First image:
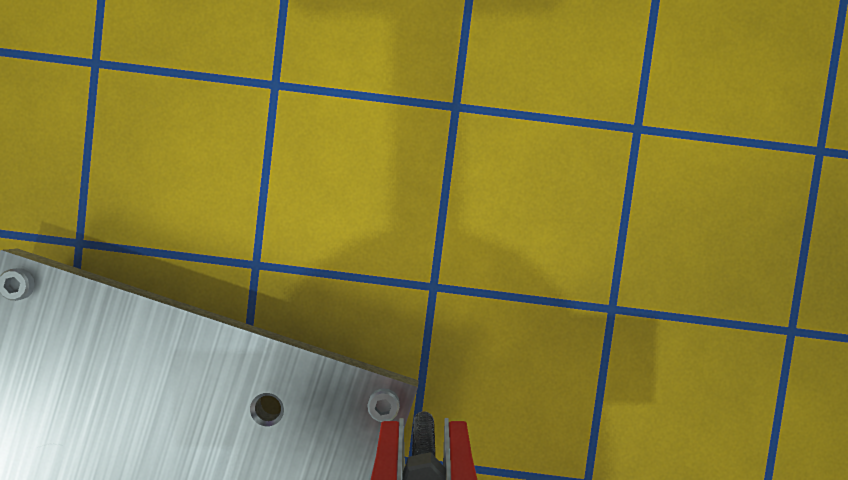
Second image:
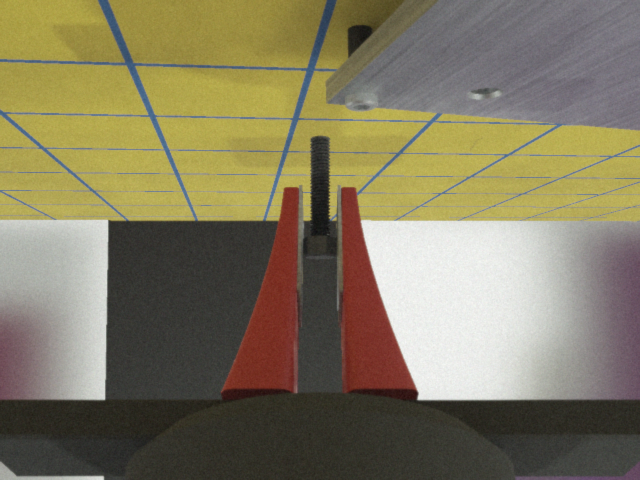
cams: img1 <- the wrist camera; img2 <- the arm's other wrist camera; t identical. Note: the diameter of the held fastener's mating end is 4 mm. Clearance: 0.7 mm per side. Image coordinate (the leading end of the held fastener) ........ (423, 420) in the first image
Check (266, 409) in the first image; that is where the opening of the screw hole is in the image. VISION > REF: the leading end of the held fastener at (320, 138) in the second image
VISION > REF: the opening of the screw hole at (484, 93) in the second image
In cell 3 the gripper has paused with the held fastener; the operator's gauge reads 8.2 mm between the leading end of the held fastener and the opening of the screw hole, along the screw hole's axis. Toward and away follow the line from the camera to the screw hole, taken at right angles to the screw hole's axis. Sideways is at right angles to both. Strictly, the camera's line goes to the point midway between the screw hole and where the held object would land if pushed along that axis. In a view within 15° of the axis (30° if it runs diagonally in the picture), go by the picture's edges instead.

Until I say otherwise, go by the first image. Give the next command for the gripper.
Move the held fastener 29 mm left and 14 mm away from the camera. Then guide it straight in.
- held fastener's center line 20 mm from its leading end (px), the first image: (423, 474)
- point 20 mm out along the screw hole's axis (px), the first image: (232, 451)
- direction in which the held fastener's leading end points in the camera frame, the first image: [0.00, -0.09, 1.00]
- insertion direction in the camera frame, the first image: [0.01, -0.05, 1.00]
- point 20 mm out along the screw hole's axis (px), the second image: (489, 194)
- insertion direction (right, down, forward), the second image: [-0.01, -0.99, 0.10]
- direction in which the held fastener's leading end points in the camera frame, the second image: [0.00, -0.99, 0.14]
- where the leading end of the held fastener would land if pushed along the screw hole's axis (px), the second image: (319, 97)
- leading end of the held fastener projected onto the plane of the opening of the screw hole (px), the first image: (424, 406)
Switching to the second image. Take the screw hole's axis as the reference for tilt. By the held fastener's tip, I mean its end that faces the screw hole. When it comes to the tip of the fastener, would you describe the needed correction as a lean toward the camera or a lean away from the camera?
Toward
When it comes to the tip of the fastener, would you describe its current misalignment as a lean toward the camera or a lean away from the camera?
Away
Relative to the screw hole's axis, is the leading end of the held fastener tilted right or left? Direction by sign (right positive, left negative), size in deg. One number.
+1
